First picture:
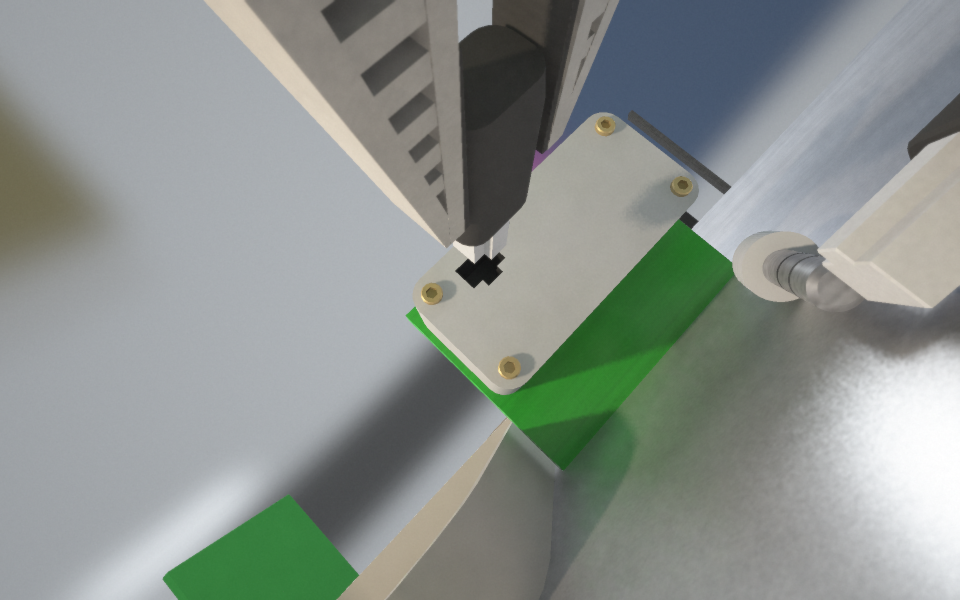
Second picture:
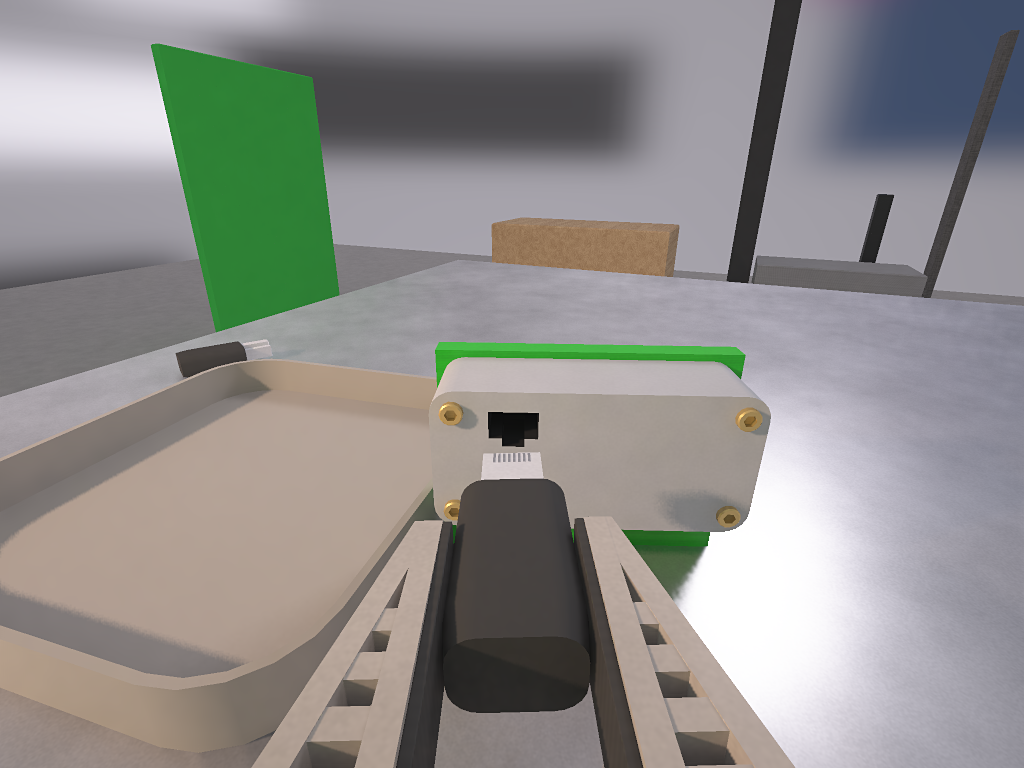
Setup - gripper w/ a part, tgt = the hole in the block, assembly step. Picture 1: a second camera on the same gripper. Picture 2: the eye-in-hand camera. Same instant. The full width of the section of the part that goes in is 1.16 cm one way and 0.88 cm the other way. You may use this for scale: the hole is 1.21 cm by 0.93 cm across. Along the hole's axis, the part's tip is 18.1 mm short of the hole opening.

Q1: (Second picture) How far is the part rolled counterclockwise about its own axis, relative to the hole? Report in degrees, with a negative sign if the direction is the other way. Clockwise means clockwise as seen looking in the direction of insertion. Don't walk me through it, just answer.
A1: 2
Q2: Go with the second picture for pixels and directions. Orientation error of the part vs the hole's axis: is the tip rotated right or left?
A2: left
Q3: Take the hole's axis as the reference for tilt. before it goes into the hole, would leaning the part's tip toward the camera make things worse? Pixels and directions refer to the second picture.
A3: no
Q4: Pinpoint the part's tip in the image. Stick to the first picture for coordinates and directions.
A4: (481, 237)
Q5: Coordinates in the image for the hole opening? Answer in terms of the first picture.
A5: (480, 264)
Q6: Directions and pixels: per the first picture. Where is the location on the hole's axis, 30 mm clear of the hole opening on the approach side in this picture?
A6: (480, 215)
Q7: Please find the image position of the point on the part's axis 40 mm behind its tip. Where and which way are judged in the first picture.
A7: (481, 120)
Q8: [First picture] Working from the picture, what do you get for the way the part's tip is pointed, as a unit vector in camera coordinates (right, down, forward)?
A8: [0.00, 0.31, 0.95]
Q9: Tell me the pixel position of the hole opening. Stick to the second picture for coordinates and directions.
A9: (513, 425)
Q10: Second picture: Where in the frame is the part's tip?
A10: (512, 466)
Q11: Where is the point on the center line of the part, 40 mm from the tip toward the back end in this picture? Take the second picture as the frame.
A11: (515, 618)
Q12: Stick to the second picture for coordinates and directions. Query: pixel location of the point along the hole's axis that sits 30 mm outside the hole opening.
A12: (509, 500)
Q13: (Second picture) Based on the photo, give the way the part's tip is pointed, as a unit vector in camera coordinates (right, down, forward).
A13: [-0.01, -0.35, 0.94]
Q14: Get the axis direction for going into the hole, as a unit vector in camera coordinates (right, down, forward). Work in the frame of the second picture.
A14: [0.03, -0.39, 0.92]
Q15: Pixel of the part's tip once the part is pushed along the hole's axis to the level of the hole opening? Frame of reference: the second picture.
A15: (514, 425)
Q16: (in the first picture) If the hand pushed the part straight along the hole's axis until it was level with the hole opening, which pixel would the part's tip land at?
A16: (480, 263)
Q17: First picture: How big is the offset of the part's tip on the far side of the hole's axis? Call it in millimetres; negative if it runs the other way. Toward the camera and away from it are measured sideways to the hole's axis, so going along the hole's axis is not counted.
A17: 0.1
